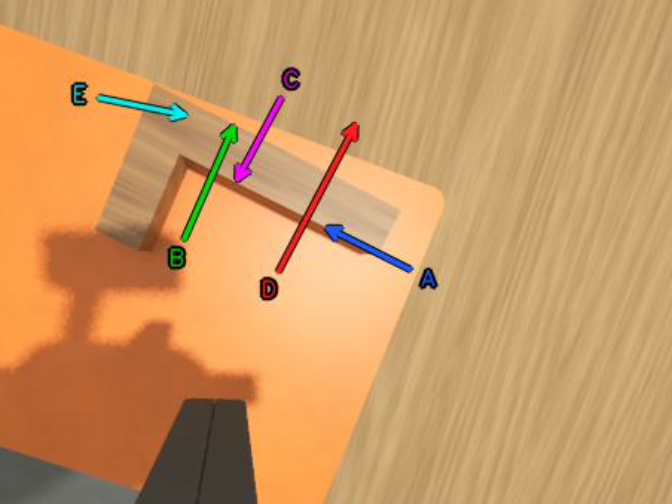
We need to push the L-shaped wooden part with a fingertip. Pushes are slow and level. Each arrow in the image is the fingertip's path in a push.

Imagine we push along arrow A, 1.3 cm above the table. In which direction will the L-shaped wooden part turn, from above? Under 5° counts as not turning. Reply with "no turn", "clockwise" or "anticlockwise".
no turn

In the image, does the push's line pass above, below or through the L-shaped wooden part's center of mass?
Through it

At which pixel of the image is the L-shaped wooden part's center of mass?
(234, 182)
